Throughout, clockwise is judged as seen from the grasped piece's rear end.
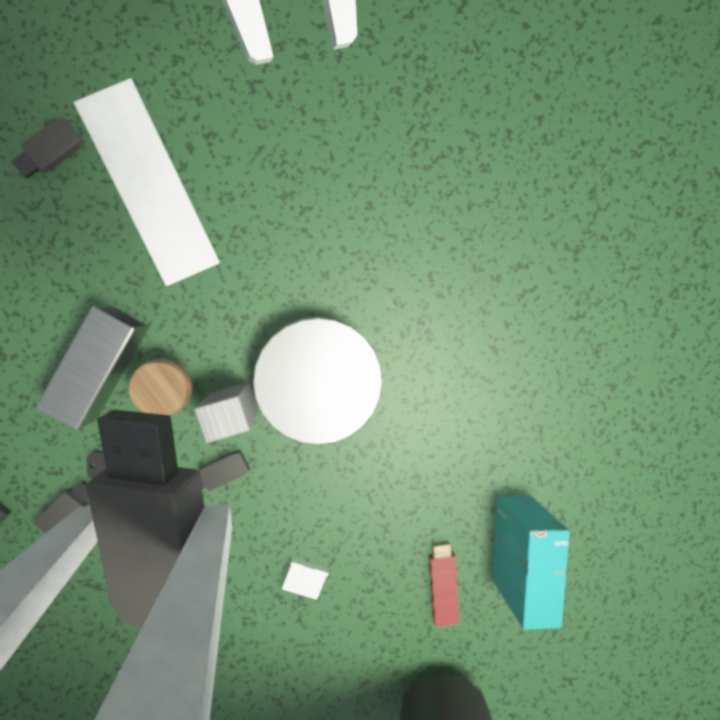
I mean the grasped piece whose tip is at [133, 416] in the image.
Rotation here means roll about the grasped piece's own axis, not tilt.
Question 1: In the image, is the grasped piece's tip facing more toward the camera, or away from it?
Toward

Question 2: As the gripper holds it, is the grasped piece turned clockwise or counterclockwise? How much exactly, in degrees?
13.4° counterclockwise

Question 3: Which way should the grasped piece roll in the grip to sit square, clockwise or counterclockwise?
Clockwise
